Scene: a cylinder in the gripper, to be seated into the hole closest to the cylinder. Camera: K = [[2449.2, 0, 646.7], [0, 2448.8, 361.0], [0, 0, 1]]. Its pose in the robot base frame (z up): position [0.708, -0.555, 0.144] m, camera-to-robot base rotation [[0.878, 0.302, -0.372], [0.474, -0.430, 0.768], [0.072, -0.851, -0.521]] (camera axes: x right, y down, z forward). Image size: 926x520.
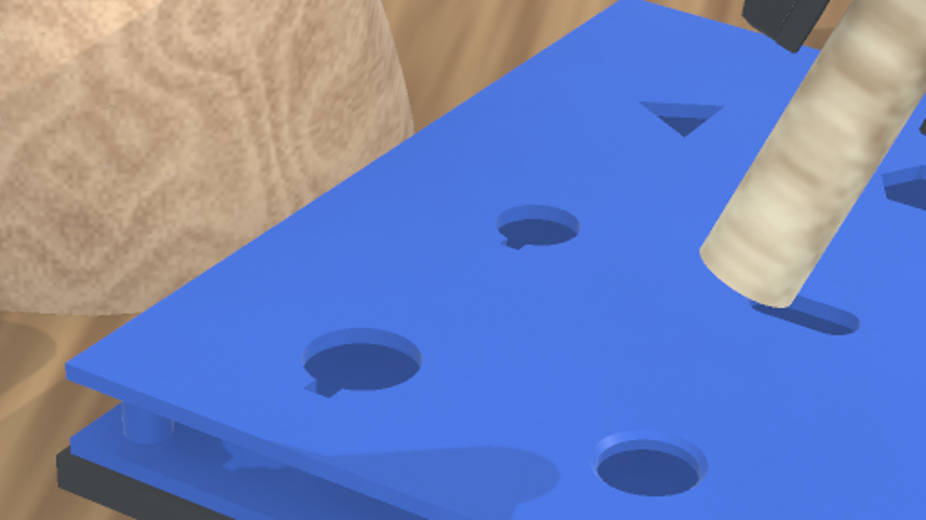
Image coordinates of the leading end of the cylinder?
(746, 275)
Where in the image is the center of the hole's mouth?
(648, 462)
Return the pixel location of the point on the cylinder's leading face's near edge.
(747, 297)
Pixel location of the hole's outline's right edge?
(700, 467)
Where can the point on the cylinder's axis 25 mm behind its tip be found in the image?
(888, 46)
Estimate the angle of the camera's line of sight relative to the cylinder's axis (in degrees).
70°
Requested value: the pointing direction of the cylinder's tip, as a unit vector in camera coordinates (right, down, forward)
[-0.48, 0.78, 0.39]
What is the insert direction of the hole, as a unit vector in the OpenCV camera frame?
[-0.07, 0.85, 0.52]
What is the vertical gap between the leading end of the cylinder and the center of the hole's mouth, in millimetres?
20 mm
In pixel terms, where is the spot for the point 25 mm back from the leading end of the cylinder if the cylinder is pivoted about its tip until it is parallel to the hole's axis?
(773, 22)
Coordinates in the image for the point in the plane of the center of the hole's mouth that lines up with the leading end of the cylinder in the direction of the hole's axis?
(726, 461)
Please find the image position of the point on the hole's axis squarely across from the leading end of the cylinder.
(665, 275)
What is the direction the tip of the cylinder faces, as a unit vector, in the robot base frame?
[-0.33, -0.27, -0.91]
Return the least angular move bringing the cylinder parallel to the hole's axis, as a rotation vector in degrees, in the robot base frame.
[16, -20, 0]
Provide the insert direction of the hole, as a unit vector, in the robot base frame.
[0.00, 0.00, -1.00]
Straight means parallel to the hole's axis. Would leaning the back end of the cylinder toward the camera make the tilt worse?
No
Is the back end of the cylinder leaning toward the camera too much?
No
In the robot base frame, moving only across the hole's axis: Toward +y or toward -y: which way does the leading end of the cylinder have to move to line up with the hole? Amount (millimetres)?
-y, 4 mm
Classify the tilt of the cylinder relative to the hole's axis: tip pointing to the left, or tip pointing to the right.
Left
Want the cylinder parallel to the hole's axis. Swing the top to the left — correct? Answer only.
Yes
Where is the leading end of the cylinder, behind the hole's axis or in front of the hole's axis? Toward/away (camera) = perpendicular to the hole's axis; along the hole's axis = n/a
Behind
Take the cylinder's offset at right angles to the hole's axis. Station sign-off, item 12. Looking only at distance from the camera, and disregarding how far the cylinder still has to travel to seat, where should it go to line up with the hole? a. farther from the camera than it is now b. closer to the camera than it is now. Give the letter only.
b
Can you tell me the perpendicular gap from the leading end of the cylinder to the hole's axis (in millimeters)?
7 mm
